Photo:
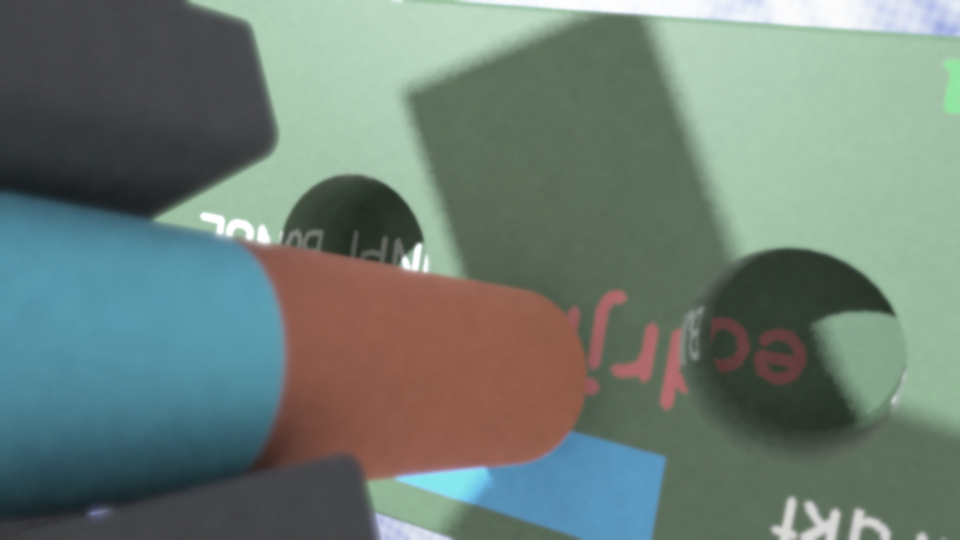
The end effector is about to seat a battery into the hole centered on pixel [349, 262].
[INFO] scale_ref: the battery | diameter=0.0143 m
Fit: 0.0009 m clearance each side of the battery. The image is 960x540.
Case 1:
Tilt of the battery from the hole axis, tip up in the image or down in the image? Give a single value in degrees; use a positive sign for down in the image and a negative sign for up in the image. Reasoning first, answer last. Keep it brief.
Tip at (511, 375)
30 mm back along its center line: (223, 364)
If it were straight, that would be at (287, 455)
The difference has a component of 97.0 px up in the image
At about 18.56 px/mm, that's 97.0 / 18.56 = 5.2 mm
Its back end leans asin(5.2 / 30) = 10° that way, so its tip points down in the image
=> 10
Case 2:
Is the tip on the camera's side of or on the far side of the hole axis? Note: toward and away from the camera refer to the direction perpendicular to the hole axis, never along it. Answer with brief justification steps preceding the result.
Tip at (511, 375), hole at (349, 262)
Gap along the axis ≈ 1.5 mm
Pushed straight in, it lands at (518, 373)
Its miss has a component of 147.6 px towards the camera
Scale that way ≈ 10.08 px/mm
Offset = 147.6 / 10.08 = 14.6 mm
=> camera's side
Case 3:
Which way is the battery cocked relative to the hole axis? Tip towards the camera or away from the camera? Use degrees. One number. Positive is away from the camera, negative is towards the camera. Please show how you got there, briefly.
If it were straight, the battery would be seen about 25° from end-on
It's seen about 32° from end-on
Its back end leans 32 - 25 = 7° away from the camera, so its tip points towards the camera
=> -7
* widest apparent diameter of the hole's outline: 176 px
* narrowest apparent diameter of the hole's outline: 148 px
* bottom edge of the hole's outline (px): (364, 348)
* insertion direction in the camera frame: [0.42, -0.04, 0.91]
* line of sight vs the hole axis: 33 degrees
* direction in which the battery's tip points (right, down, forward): [0.56, 0.11, 0.82]
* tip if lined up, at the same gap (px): (340, 262)
